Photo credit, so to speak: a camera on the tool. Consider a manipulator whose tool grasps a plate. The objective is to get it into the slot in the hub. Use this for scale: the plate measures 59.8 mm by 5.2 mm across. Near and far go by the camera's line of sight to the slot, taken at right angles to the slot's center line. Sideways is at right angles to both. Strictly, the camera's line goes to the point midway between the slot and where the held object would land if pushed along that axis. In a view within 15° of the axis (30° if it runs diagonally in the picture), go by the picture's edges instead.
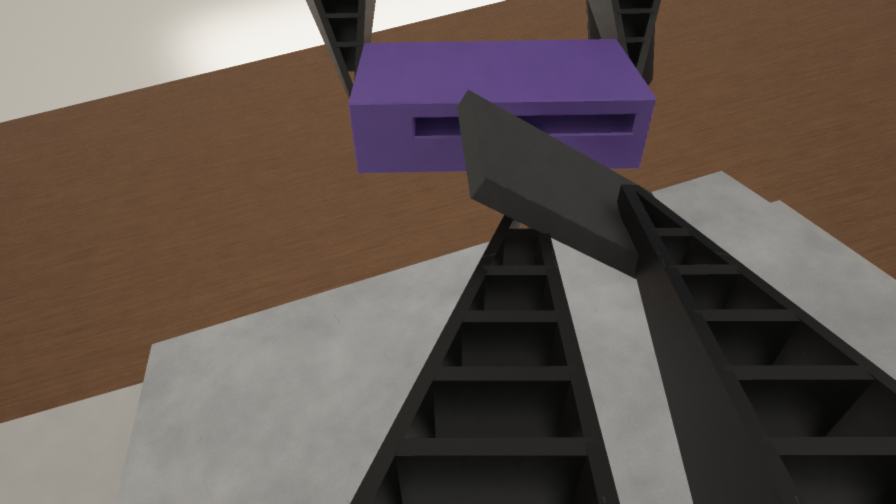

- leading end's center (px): (559, 151)
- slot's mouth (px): (524, 126)
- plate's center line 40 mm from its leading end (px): (598, 237)
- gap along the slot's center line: 10 mm
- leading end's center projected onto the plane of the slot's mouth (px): (553, 134)
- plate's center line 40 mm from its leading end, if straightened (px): (591, 248)
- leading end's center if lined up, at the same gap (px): (528, 143)
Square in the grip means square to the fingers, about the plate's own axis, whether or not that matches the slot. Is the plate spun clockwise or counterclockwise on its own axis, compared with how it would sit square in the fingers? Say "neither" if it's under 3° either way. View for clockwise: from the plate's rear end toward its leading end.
clockwise
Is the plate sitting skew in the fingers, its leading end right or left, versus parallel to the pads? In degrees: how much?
left, 3°
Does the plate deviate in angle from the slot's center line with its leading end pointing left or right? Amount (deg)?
left, 3°
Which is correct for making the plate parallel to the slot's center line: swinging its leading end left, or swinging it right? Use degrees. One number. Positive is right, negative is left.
3
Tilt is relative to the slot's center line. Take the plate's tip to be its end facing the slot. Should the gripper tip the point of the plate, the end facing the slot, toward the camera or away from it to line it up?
Toward the camera
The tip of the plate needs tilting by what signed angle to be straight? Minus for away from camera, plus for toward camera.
+4°
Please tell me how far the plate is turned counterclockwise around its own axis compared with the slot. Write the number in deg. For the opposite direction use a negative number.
-31
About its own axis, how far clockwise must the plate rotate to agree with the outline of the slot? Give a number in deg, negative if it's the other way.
-31
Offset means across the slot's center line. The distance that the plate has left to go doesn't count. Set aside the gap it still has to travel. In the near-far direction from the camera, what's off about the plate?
It's too far from the camera.
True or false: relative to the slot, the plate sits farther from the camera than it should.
True
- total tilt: 5°
